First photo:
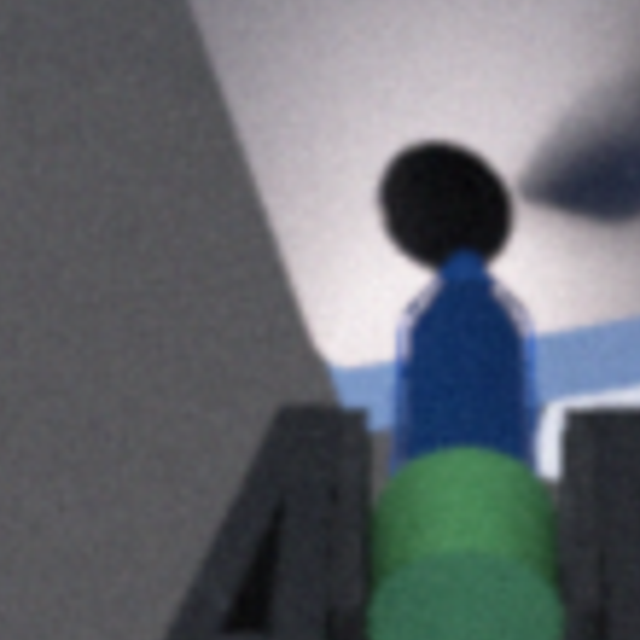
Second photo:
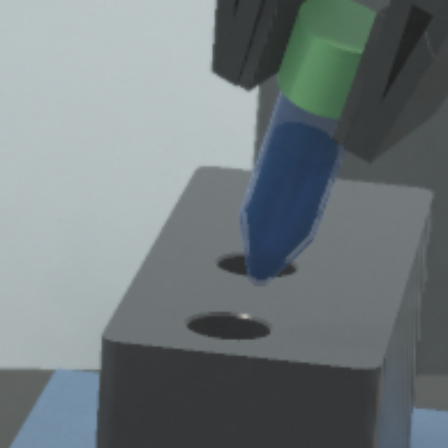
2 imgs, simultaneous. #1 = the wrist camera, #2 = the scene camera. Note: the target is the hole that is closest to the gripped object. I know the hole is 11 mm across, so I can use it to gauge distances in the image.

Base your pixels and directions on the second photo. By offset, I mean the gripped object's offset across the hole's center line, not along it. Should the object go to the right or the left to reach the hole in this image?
The left
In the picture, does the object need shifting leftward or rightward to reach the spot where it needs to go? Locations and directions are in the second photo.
It needs shifting leftward.
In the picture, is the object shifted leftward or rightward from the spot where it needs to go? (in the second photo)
It's shifted rightward.
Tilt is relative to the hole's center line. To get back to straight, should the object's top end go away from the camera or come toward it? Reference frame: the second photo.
Away
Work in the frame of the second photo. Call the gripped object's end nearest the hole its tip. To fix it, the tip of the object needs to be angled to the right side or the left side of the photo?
It needs to be angled to the right side.
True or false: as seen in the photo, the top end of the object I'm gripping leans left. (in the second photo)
False
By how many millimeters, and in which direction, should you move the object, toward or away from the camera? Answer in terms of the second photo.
3 mm away from the camera
